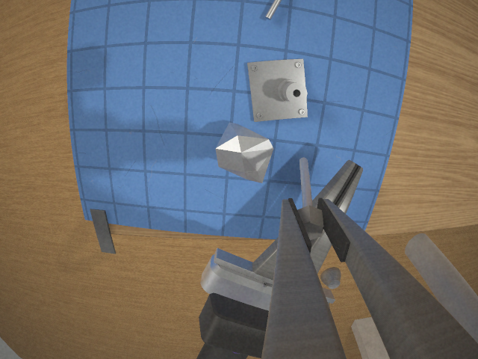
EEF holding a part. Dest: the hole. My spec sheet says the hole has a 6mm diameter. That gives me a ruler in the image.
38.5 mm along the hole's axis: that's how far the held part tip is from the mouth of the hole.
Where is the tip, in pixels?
[303, 160]
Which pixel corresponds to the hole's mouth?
[296, 93]
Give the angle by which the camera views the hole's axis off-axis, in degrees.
13.7
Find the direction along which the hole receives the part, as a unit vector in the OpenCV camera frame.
[0.00, -0.43, 0.90]
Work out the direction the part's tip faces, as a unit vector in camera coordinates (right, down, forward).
[0.14, -0.67, 0.73]
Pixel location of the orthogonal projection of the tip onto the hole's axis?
[310, 97]
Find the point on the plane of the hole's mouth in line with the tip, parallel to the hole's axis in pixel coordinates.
[291, 145]
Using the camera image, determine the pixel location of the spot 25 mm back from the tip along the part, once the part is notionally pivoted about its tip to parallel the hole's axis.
[313, 175]
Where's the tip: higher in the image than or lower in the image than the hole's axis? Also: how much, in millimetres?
42.0 mm lower
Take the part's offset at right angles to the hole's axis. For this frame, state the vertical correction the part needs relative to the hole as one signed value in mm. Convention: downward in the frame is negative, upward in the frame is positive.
+42.0 mm
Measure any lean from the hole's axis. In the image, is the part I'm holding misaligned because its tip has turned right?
Yes
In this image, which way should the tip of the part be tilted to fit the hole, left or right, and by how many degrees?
Left, 8.2 degrees
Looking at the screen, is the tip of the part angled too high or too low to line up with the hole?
Too high
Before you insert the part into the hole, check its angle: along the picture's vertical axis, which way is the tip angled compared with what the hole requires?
Up
